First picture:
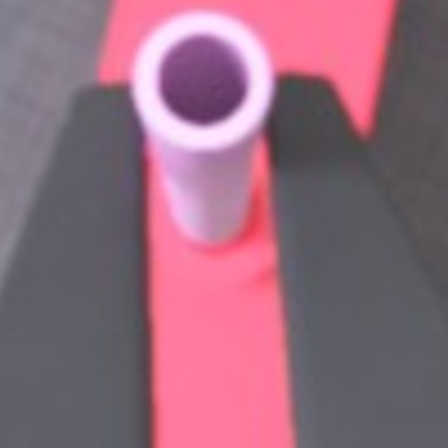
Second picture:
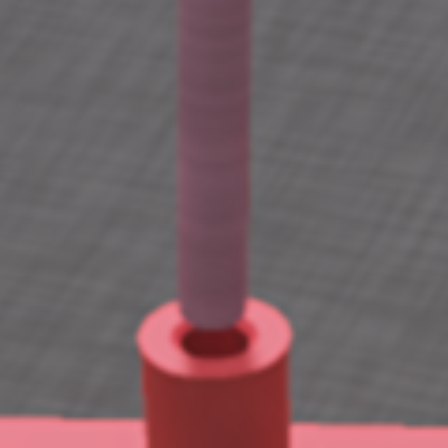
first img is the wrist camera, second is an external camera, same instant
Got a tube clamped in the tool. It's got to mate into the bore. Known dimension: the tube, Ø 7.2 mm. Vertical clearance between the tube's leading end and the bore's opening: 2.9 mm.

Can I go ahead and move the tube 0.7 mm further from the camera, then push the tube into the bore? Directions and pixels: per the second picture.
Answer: No. That move goes the wrong way. Swing the tube's back end 2.1 deg to the left, pivoting on its bottom. Move the tube 0.7 mm nearer to the camera. Then push it straight in.

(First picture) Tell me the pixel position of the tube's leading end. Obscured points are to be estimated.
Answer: [210, 209]

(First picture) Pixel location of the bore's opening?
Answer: [217, 210]

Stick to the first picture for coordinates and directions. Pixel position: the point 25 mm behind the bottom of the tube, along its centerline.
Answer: [209, 192]

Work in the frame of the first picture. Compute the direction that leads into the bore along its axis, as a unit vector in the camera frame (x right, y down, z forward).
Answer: [-0.02, 0.14, 0.99]

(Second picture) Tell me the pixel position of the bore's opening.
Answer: [214, 336]

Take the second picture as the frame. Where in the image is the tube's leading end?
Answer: [212, 308]

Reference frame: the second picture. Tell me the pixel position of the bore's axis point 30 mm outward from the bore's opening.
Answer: [205, 78]

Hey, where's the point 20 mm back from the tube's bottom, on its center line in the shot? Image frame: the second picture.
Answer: [213, 139]

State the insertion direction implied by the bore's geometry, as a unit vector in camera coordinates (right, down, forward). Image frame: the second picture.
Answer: [0.04, 0.80, 0.60]

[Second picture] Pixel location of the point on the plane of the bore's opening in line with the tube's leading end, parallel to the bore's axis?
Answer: [213, 332]

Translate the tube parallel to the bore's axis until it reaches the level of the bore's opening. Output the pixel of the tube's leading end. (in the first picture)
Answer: [211, 210]

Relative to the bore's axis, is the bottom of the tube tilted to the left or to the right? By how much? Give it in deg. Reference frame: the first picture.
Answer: 1.0 deg left

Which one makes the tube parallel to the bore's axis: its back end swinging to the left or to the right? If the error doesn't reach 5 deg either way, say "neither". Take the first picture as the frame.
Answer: neither
